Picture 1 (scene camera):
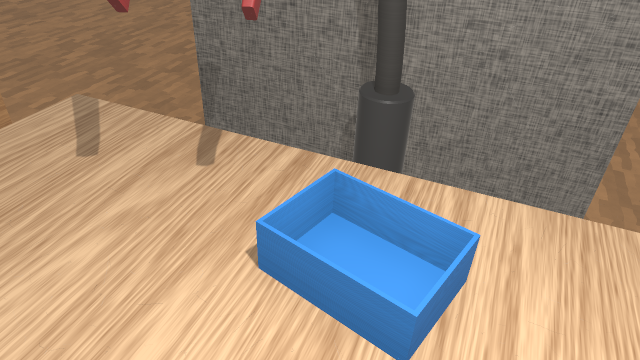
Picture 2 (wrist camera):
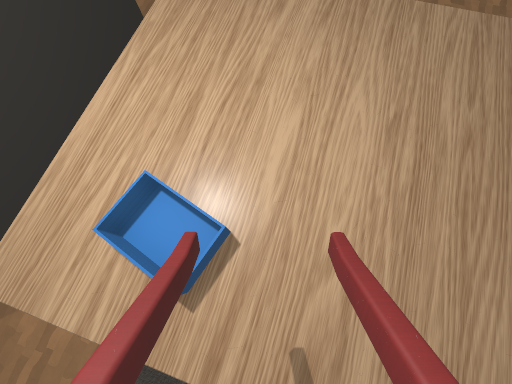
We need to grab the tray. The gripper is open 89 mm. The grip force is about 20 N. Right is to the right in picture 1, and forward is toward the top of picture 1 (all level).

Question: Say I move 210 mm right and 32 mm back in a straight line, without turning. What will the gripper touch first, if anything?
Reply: Nothing
